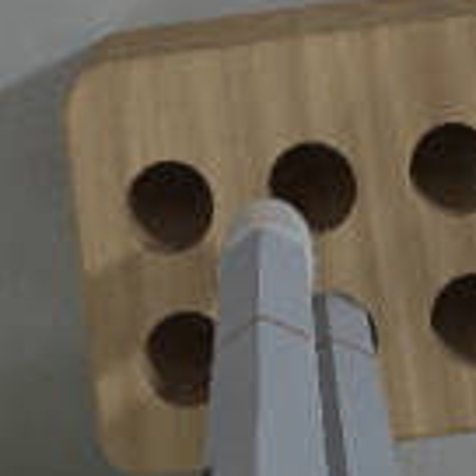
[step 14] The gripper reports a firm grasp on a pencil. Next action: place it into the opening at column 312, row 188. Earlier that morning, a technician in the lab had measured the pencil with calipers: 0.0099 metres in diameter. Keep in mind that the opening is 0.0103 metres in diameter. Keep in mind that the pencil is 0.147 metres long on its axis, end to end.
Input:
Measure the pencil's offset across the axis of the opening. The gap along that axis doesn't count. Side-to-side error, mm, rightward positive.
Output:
-5.3 mm

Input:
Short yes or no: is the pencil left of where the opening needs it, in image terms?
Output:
Yes

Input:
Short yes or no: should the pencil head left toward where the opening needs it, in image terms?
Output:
No

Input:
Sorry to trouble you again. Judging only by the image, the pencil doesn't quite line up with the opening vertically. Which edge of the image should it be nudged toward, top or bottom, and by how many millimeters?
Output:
Top, 4.6 mm

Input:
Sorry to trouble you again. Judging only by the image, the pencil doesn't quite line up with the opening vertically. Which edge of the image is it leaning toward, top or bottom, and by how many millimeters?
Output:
Bottom, 4.6 mm

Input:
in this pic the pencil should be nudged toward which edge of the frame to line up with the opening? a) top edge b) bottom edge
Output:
a
